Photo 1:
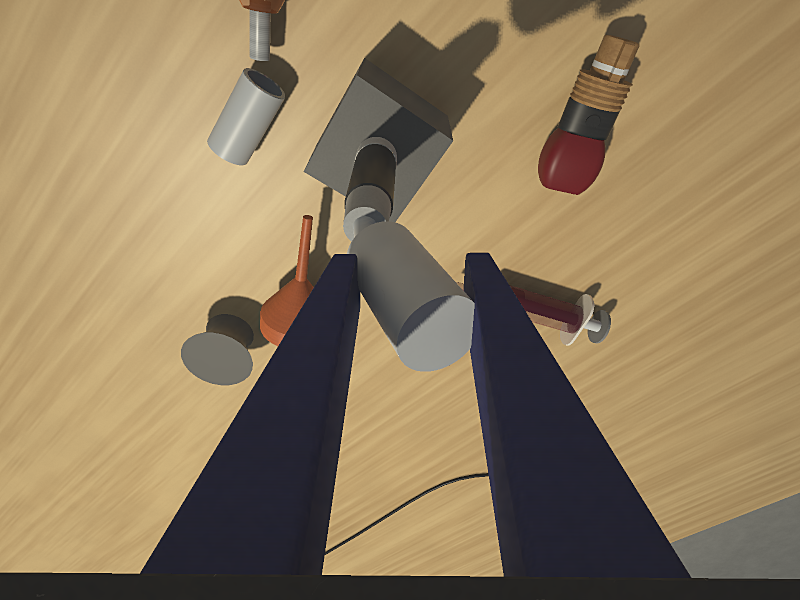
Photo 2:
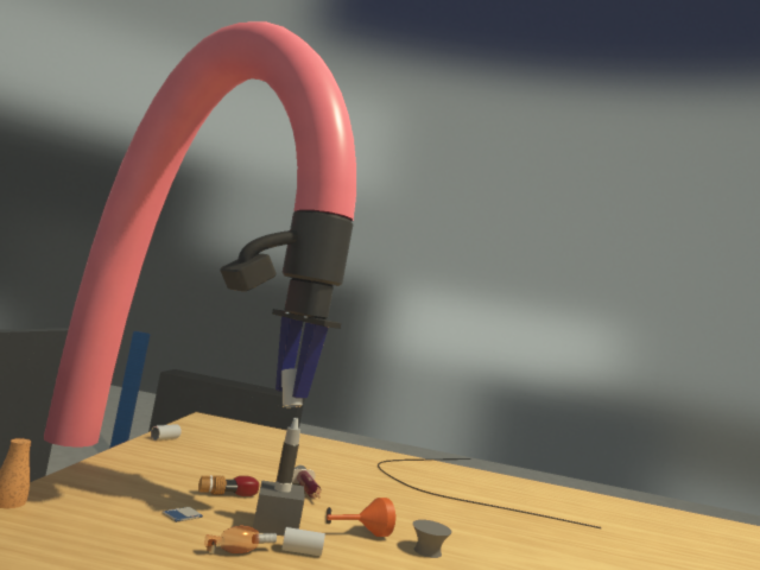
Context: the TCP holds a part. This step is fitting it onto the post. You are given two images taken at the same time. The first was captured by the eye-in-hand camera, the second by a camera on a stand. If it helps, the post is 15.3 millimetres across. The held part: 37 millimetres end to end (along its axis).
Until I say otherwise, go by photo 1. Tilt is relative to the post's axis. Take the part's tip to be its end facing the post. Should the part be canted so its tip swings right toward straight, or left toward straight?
Right
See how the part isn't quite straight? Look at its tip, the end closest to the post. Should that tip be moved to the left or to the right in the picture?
Right
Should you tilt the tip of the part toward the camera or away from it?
toward
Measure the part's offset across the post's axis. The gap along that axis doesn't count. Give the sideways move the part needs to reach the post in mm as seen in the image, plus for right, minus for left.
-5.6 mm
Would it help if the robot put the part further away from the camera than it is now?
Yes
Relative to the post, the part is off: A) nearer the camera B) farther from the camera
A
